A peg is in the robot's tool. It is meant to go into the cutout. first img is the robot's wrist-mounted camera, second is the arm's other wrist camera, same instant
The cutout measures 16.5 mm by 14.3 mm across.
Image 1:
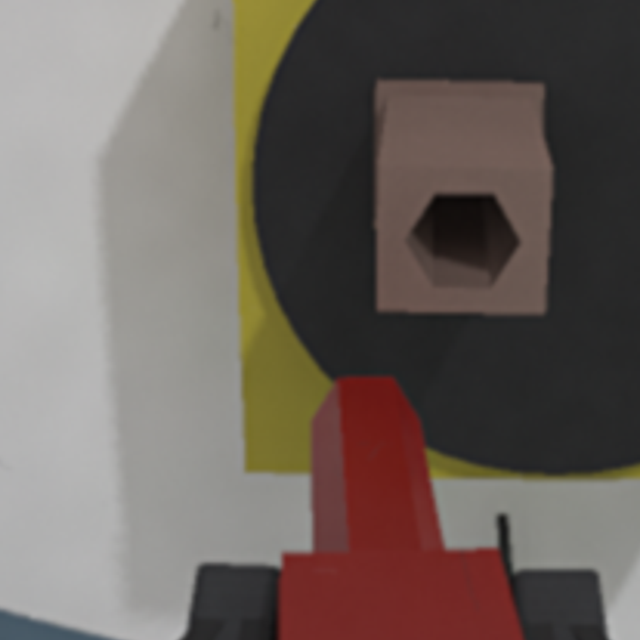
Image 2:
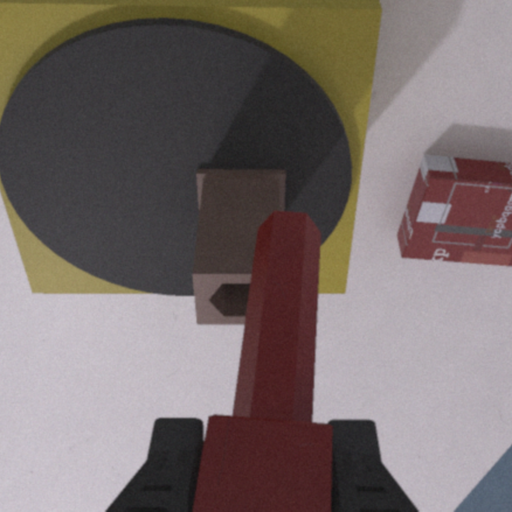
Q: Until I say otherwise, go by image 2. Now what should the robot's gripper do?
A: Tilt the peg's back end 5° right and 4° toward the camera, pivoting on its tip. Move the peg 13.8 mm left and 28.5 mm away from the camera. Then slide it straight in.
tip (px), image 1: (364, 421)
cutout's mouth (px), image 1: (463, 241)
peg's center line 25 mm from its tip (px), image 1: (373, 500)
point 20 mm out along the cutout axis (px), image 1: (466, 296)
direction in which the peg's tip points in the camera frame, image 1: [-0.10, -0.20, 0.98]
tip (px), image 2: (289, 230)
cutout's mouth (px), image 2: (237, 300)
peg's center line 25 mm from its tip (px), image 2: (282, 311)
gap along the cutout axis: 1.0 mm
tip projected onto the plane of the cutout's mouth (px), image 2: (289, 228)
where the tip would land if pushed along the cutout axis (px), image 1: (365, 418)
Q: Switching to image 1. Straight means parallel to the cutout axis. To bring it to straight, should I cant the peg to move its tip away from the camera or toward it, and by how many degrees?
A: Tip toward the camera, 4°
